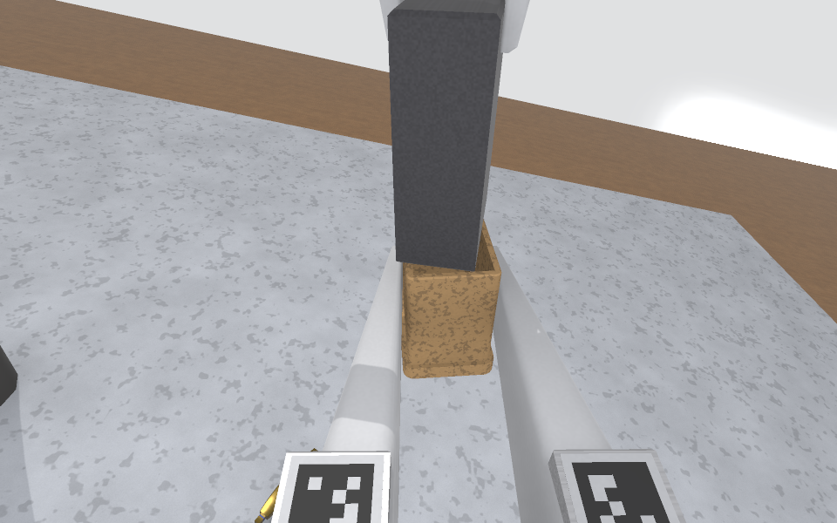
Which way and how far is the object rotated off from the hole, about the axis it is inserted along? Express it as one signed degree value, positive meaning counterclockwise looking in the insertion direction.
-16°
